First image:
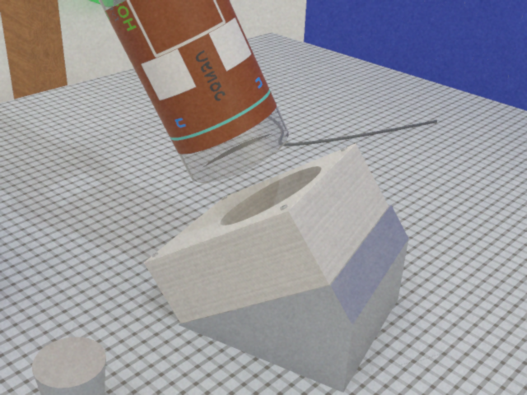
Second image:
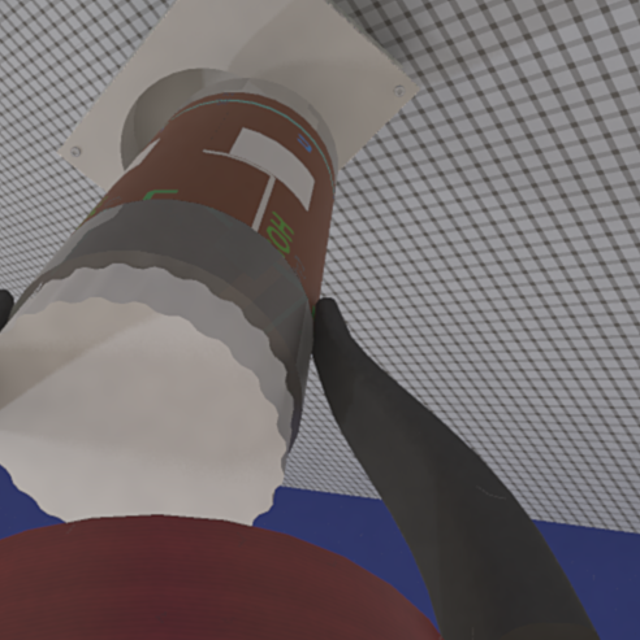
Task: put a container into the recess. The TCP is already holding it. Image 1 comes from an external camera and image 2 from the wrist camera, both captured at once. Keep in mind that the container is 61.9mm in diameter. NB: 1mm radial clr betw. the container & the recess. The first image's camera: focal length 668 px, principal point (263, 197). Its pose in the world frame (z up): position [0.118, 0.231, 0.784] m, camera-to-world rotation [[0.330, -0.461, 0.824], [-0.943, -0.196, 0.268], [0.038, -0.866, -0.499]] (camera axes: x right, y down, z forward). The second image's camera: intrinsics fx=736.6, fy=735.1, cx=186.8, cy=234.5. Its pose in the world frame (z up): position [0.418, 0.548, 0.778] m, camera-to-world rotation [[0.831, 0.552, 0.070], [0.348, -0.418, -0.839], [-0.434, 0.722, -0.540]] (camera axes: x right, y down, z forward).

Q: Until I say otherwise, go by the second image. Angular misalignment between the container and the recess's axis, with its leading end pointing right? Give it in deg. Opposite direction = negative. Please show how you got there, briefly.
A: Leading end at (248, 164)
50 mm back along its center line: (220, 224)
If it were straight, that would be at (247, 217)
The difference has a component of 26.2 px left
At about 3.47 px/mm, that's 26.2 / 3.47 = 7.6 mm
Its rear end leans asin(7.6 / 50) = 9° that way, so its leading end points right
Final answer: 9
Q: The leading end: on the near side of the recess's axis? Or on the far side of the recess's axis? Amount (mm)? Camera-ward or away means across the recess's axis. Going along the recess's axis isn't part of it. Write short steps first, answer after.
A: The second image: leading end at (248, 164), recess at (203, 151)
The first image: leading end at (241, 157), recess at (270, 195)
Let g be the gap along the axis, d the offset away from the second image's camera, and s the offset to the right in the second image
s ≈ 16.9 mm
In the second image it looks 1.1 mm out along the axis: 0.3 g + 0.95 d - 0.1 s = 1.1
In the first image it looks 27.1 mm out along the axis: 0.98 g - 0.01 d + 0.18 s = 27.1
Solving: g = 24.5 mm, d = -4.8 mm
Final answer: near side, 4.8 mm
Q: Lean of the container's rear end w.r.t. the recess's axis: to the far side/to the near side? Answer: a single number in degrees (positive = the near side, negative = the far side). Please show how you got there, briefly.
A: Leading end at (248, 164)
50 mm back along its center line: (220, 224)
If it were straight, that would be at (247, 217)
The difference has a component of 10.5 px to the far side
At about 3.2 px/mm, that's 10.5 / 3.2 = 3.3 mm
Its rear end leans asin(3.3 / 50) = 4° that way, so its leading end points to the near side
Final answer: -4
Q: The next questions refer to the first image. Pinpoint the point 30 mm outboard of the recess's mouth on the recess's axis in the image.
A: (244, 148)
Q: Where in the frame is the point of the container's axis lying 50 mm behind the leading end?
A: (202, 78)
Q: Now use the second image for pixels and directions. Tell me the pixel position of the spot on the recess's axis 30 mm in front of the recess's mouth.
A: (197, 177)
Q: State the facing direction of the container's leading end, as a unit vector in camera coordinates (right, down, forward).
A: [0.23, -0.44, 0.87]
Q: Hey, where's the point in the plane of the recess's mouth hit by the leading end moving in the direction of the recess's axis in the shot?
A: (248, 144)
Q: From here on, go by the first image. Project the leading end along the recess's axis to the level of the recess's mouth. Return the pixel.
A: (261, 193)
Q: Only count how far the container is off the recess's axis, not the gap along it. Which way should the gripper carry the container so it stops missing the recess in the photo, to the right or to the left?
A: It should carry it to the right.
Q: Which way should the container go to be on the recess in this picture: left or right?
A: right
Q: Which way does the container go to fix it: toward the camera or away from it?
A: Toward the camera, 17.1 mm.
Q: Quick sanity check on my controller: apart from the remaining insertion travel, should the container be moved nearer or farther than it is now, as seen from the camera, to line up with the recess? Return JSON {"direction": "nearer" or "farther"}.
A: {"direction": "nearer"}
